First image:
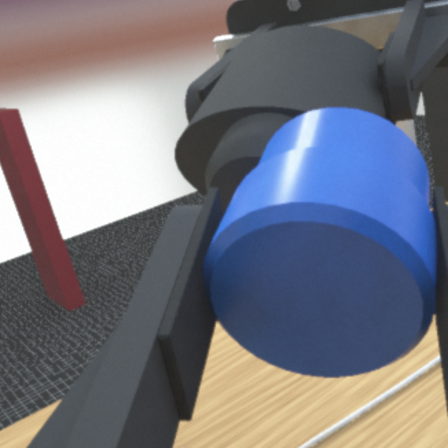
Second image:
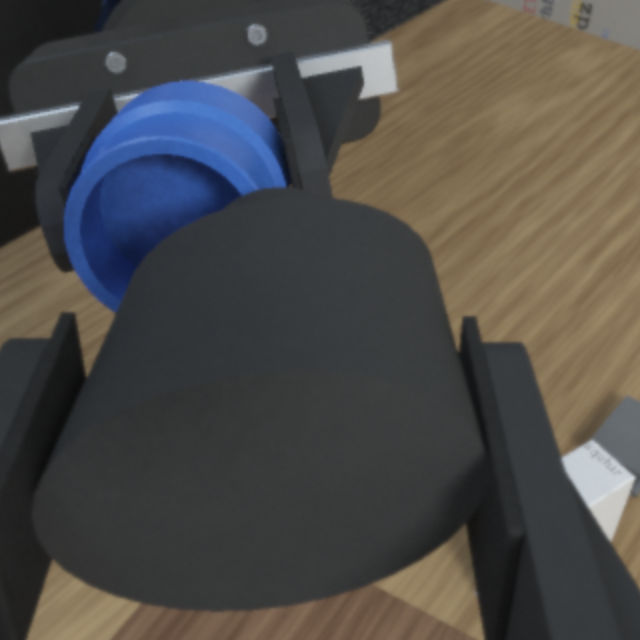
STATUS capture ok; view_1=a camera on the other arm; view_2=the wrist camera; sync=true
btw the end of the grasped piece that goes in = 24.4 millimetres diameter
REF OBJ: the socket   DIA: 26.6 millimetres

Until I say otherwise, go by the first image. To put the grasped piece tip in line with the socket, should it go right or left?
Right

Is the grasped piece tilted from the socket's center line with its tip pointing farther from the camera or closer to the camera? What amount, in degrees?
Closer, 1°

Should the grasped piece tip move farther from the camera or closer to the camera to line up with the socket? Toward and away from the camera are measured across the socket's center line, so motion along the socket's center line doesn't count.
Closer

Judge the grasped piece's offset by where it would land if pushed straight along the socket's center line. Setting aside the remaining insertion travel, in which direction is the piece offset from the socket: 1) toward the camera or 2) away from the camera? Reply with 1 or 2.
2
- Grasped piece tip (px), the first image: (260, 201)
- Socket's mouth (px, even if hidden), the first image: (344, 183)
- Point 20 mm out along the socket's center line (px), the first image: (356, 131)
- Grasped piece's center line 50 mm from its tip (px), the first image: (305, 91)
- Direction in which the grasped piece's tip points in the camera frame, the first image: [-0.09, 0.57, -0.82]
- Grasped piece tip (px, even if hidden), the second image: (283, 254)
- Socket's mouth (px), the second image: (169, 239)
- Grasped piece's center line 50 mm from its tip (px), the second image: (266, 437)
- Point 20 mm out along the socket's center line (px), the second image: (145, 294)
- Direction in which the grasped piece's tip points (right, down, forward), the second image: [-0.04, -0.45, 0.89]
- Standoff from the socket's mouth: 0.3 mm
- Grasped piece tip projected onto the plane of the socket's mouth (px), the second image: (283, 253)
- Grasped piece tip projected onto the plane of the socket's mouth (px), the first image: (260, 201)
